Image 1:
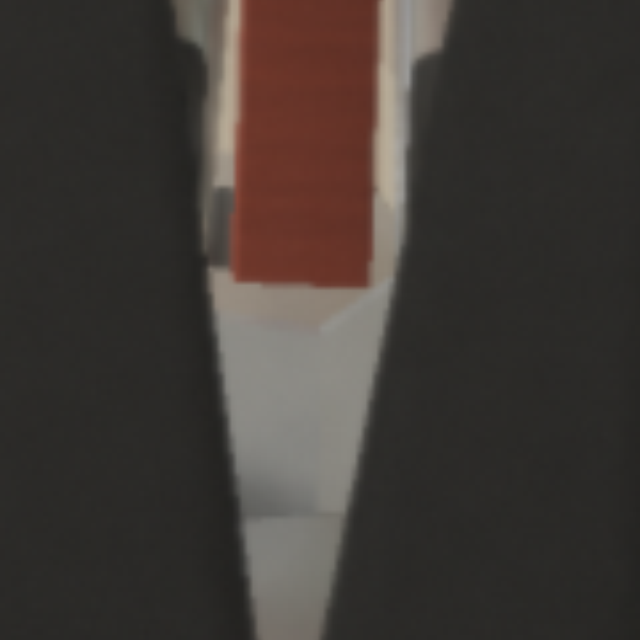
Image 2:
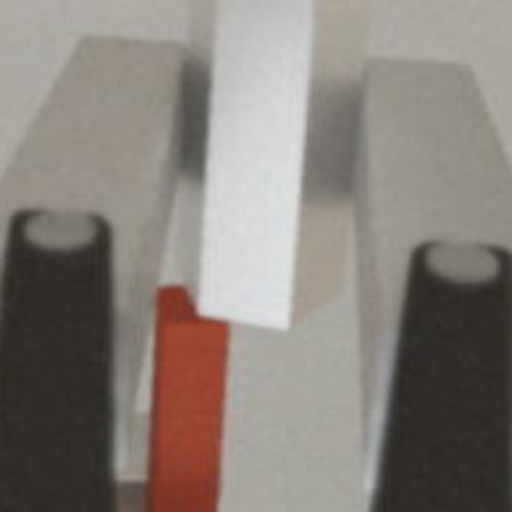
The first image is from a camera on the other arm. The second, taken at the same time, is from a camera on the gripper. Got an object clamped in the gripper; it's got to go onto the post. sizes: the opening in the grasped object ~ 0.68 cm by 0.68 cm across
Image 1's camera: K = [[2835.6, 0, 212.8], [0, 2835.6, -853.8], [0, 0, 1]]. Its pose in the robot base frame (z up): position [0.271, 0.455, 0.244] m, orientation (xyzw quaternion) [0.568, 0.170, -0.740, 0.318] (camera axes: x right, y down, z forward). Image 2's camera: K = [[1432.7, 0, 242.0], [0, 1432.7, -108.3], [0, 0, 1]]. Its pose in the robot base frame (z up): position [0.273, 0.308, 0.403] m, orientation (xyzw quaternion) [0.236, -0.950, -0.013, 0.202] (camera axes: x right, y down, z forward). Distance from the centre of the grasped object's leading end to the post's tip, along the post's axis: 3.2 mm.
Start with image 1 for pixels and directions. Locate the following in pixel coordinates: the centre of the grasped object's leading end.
[266, 233]

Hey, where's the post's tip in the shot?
[302, 244]

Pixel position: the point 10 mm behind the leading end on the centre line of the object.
[261, 414]

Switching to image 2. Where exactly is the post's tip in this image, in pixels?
[192, 303]

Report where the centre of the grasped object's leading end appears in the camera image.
[258, 281]

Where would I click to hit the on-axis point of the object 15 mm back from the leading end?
[268, 135]

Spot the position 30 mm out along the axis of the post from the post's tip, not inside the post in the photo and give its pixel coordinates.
[209, 4]

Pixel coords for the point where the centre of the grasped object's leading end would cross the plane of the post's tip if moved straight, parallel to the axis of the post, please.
[256, 312]

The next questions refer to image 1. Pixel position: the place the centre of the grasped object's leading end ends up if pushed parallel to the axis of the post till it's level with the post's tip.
[268, 173]

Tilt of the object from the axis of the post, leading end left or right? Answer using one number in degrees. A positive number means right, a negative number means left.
0

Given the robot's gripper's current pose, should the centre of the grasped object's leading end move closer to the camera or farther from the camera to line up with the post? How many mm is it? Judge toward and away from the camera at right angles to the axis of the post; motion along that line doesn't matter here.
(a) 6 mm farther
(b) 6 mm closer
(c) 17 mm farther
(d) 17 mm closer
b

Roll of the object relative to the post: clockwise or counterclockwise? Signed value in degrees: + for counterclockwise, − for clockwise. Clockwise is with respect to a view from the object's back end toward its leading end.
9

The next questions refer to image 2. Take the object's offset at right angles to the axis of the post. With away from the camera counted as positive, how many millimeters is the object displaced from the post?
-1 mm

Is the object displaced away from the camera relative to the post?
No
